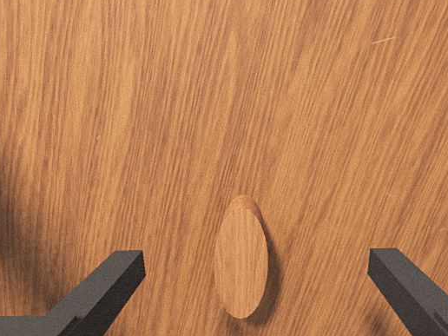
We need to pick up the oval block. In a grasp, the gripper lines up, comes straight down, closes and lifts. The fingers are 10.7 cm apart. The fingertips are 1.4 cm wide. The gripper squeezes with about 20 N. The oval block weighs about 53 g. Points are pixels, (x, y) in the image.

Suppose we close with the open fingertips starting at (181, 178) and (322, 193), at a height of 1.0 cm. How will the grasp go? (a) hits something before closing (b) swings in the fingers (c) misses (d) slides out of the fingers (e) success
c
